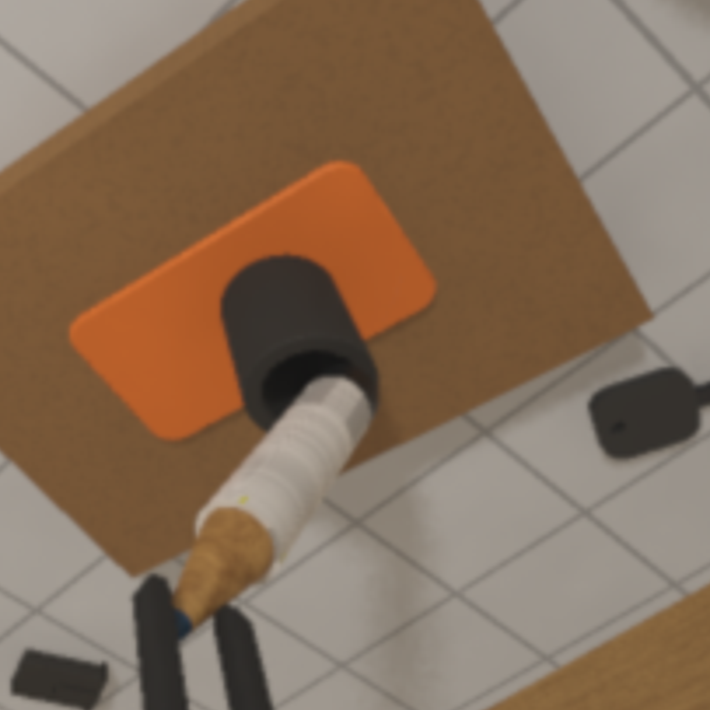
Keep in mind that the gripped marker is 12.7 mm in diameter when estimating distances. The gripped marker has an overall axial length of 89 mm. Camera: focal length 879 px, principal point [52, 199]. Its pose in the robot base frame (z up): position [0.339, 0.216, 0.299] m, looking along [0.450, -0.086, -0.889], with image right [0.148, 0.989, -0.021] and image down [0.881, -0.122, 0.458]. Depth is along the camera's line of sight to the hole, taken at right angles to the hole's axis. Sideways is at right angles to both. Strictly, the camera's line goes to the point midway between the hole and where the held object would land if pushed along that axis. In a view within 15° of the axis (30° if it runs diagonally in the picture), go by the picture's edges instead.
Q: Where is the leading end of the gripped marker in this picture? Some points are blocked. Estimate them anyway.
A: [347, 393]

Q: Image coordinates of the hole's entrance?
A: [310, 391]

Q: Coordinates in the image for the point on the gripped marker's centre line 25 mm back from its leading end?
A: [312, 441]

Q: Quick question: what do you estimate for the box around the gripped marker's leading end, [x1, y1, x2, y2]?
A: [320, 367, 375, 418]

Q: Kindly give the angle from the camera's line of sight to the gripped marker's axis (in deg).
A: 25

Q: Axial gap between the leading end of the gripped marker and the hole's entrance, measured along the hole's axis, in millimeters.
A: 3.7 mm

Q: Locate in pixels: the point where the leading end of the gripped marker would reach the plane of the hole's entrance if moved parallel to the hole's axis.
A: [342, 381]

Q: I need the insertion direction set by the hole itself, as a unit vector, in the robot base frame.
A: [0.00, 0.00, -1.00]

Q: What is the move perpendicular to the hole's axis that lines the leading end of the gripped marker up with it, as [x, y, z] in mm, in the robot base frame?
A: [1.7, -6.4, 0.0]

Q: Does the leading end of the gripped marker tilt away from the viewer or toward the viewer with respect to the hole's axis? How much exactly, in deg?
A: 28 degrees away

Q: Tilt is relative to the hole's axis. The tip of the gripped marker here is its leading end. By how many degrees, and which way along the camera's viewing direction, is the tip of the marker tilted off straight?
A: 28° away from the camera

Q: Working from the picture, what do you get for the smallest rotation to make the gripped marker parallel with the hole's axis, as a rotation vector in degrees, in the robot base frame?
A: [-29, 19, 0]

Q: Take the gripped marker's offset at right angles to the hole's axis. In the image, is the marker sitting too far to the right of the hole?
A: Yes

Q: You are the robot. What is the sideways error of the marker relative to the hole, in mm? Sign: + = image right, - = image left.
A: +6.7 mm

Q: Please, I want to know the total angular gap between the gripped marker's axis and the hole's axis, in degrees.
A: 35
